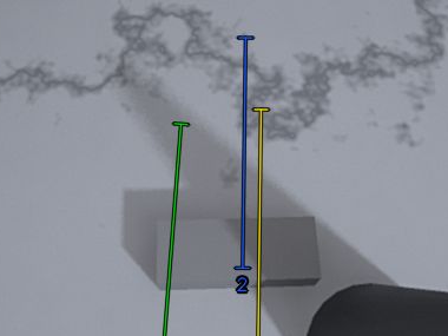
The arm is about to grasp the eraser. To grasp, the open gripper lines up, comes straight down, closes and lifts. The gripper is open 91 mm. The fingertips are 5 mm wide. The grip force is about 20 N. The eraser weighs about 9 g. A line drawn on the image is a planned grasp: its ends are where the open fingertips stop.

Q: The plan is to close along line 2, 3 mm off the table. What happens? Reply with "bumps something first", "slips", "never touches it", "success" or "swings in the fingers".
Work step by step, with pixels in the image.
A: Open fingertips: (242, 268) and (245, 37)
Way in: a finger hits the eraser at (232, 264).
Answer: bumps something first
